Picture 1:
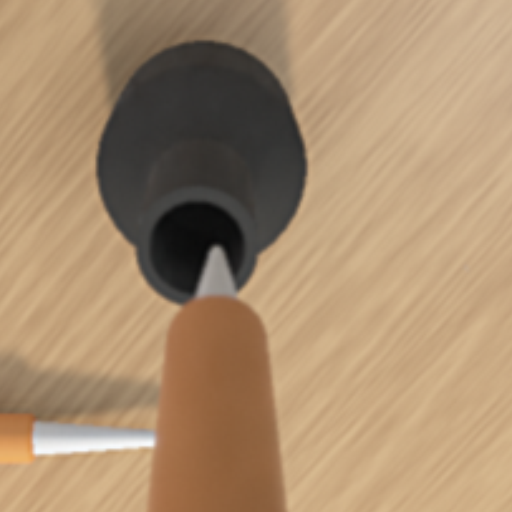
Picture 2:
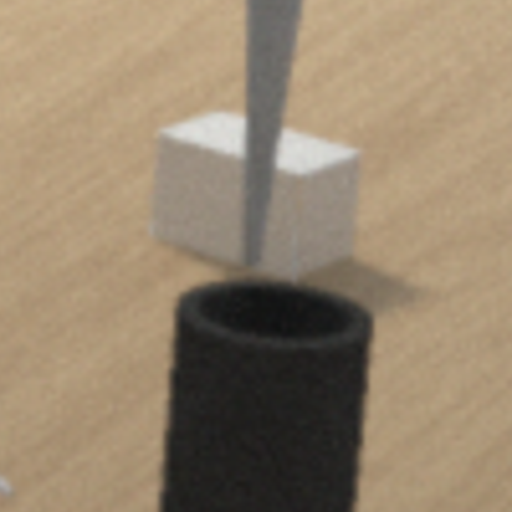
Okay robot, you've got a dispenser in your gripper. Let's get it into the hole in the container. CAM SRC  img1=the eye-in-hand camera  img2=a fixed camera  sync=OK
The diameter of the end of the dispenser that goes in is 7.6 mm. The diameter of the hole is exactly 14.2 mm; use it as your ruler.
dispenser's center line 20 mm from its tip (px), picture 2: [270, 52]
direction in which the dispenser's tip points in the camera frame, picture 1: [0.00, -0.28, 0.96]
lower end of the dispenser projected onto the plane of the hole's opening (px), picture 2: [246, 315]

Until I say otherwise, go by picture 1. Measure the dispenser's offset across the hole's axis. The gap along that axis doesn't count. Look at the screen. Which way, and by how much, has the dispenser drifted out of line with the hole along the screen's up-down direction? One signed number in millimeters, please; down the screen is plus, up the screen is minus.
-0.6 mm

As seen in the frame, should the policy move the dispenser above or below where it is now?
Below
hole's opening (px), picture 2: [274, 312]

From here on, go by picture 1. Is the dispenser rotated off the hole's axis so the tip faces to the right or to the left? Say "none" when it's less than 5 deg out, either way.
none
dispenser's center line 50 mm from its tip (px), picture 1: [216, 362]
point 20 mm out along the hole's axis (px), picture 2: [293, 103]
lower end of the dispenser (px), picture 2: [251, 263]
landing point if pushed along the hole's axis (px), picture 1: [216, 243]
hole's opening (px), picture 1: [197, 248]
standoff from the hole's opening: 5.1 mm
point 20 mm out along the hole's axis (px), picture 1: [195, 283]
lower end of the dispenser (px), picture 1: [216, 252]
